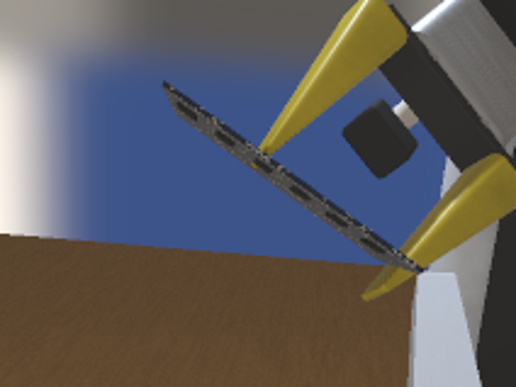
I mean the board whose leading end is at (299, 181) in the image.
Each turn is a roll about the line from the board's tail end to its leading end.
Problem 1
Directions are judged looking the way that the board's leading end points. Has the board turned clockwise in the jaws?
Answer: yes
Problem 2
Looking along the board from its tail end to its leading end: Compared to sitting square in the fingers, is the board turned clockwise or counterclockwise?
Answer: clockwise
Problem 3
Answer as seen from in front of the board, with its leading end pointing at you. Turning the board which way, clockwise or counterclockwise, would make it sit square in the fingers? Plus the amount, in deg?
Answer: clockwise, 15°
